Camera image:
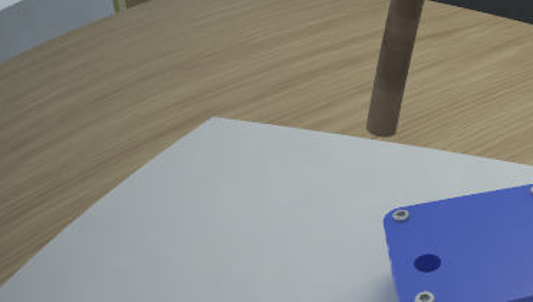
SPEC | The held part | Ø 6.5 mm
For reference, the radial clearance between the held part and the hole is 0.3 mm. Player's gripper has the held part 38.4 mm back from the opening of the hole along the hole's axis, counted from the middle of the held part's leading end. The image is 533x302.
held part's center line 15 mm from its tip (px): (393, 63)
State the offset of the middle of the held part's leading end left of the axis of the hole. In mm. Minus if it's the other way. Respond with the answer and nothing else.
7.2
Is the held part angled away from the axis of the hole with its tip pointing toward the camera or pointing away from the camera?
toward
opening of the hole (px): (427, 263)
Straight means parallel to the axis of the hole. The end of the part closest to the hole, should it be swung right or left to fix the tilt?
It should be swung right.
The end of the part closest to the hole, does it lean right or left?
It leans left.
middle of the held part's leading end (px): (380, 132)
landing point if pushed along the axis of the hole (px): (400, 268)
